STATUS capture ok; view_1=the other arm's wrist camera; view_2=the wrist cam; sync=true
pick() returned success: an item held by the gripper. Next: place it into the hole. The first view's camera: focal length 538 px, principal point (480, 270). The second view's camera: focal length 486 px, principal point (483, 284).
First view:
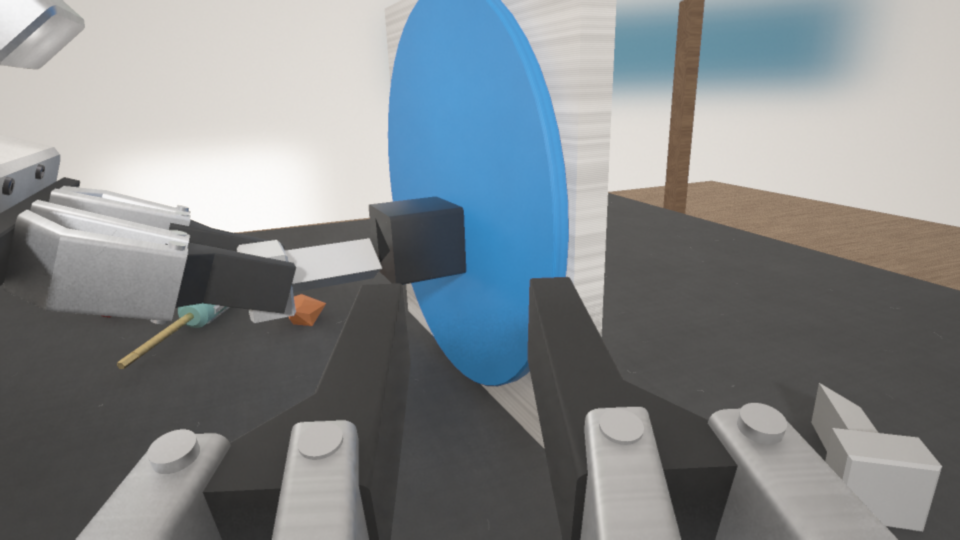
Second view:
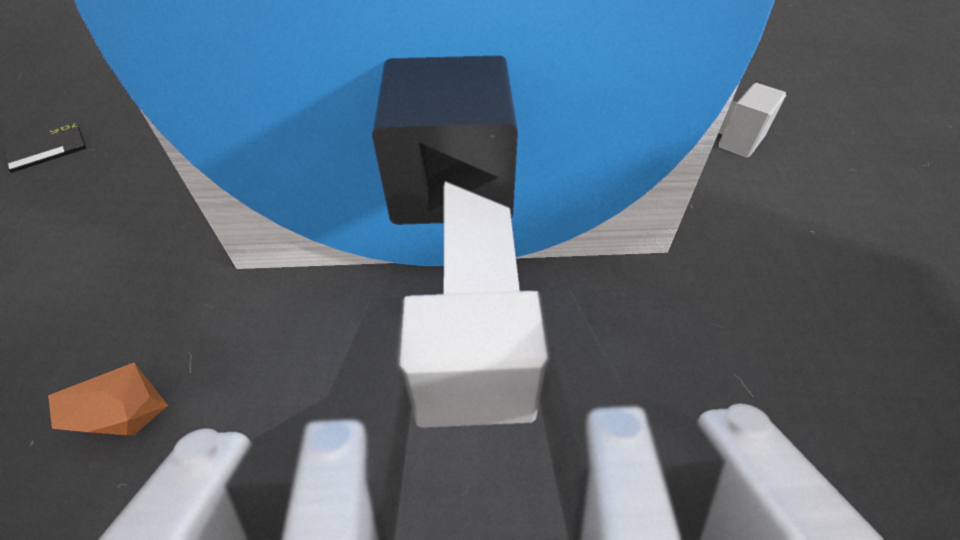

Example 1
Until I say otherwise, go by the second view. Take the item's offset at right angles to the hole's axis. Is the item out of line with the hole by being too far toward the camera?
No
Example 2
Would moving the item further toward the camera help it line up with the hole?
Yes
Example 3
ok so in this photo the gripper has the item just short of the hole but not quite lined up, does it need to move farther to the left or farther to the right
farther to the left
